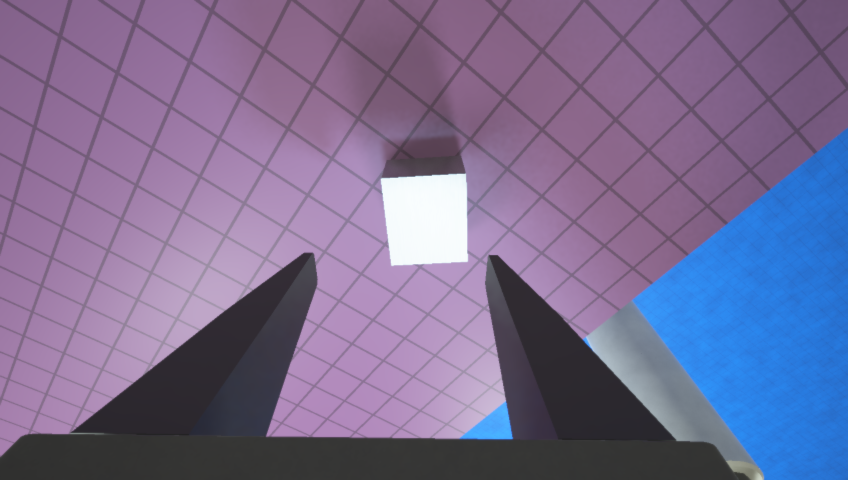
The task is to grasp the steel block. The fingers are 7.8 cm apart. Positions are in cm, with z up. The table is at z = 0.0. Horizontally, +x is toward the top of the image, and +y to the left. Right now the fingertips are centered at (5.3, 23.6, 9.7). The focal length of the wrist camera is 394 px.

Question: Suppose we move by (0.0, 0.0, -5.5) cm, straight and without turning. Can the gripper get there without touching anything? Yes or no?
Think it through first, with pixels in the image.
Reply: Path of the gripper's tip: (401, 268) to (406, 217)
Height above the table: 9.7 cm to 4.3 cm
Nothing is in the way.
Answer: Yes

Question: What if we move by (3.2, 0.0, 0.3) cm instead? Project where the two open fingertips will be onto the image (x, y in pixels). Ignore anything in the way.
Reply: (304, 204) and (493, 207)

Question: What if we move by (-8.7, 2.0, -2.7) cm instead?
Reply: (313, 362) and (438, 364)

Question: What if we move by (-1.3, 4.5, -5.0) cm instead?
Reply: (263, 239) and (396, 241)

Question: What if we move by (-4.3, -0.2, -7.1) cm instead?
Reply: (353, 265) and (470, 267)
